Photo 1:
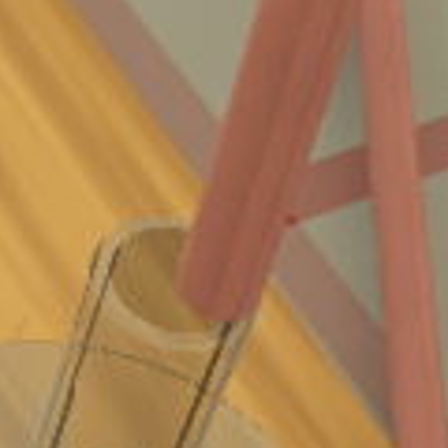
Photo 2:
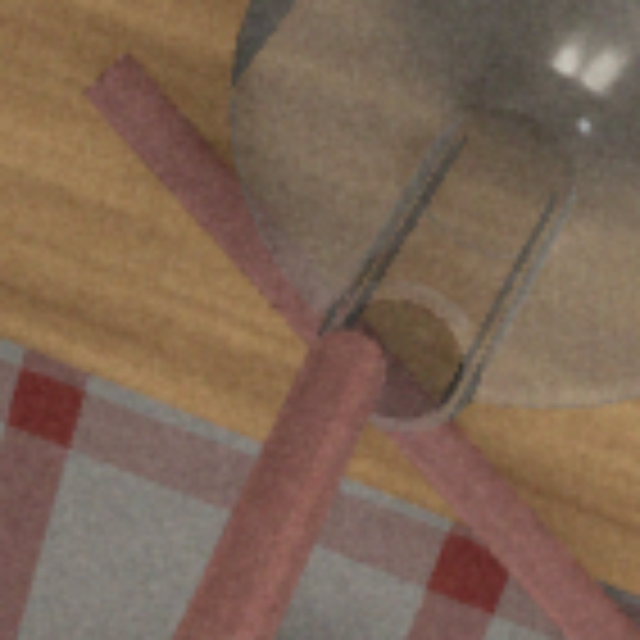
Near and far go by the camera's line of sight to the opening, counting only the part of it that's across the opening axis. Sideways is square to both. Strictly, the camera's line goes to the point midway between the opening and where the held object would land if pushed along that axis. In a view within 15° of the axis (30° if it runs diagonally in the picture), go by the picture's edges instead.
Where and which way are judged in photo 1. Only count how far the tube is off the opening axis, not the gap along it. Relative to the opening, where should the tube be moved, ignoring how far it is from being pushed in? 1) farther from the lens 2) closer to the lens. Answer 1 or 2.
1

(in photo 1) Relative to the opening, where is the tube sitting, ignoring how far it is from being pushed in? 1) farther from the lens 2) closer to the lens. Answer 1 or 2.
2

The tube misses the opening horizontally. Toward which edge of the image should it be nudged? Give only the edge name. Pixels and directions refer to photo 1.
left

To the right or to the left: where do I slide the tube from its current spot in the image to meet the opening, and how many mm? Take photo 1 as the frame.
To the left, 3 mm

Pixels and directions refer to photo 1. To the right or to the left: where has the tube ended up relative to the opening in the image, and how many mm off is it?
To the right, 3 mm

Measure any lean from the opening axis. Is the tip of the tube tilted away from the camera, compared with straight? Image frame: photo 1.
No

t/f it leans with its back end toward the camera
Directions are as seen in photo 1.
false

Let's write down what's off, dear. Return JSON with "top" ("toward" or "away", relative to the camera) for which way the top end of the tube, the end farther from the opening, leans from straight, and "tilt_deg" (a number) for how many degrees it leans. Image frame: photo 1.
{"top": "away", "tilt_deg": 2}

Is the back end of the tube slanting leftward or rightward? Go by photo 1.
It slants leftward.

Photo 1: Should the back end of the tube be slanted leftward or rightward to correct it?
It should be slanted rightward.

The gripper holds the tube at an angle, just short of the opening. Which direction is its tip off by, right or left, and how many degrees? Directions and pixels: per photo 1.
Right, 3 degrees
